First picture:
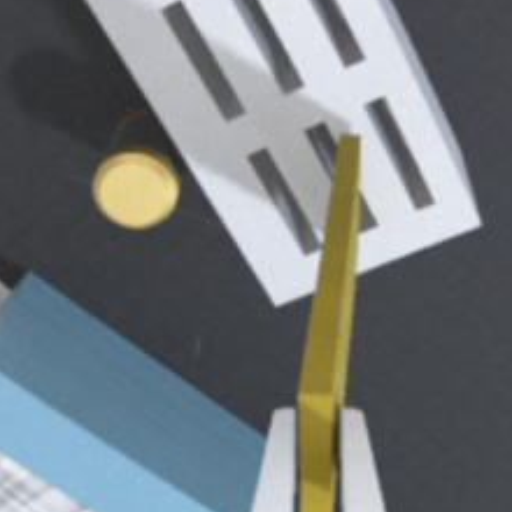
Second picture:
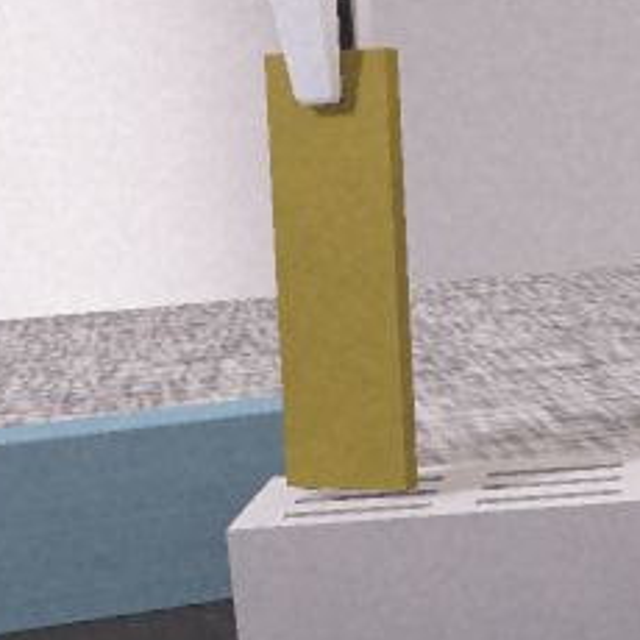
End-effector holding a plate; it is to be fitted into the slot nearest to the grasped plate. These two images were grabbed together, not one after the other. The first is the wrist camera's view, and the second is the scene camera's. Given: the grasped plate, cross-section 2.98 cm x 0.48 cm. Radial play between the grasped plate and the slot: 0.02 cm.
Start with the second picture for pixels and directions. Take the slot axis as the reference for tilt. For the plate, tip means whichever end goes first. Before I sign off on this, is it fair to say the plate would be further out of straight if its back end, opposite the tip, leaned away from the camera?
Yes
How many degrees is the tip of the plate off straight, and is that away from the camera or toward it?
3°, toward the camera
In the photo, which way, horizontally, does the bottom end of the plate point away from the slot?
Left
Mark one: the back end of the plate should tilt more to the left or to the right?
left
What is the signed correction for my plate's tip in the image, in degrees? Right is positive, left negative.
3°
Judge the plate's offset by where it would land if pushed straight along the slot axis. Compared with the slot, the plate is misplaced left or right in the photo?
Left
